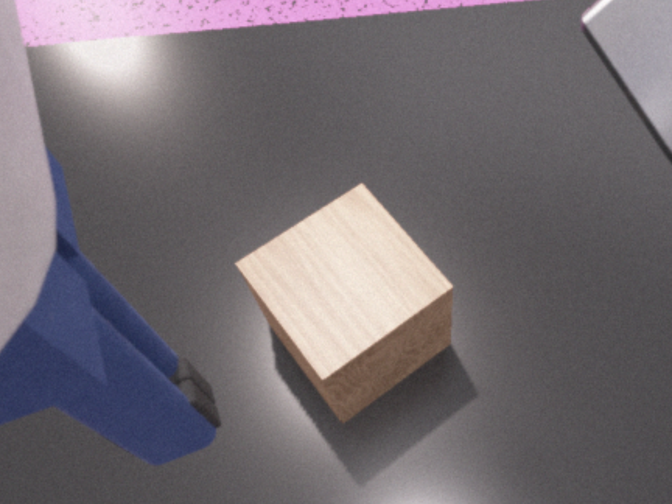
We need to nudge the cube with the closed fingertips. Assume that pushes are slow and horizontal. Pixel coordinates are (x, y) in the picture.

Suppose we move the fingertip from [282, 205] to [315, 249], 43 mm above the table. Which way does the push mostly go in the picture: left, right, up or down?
down

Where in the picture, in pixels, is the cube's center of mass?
[352, 306]

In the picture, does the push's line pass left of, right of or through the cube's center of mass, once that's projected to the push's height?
Through it

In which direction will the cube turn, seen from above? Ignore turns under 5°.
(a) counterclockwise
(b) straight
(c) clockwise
b
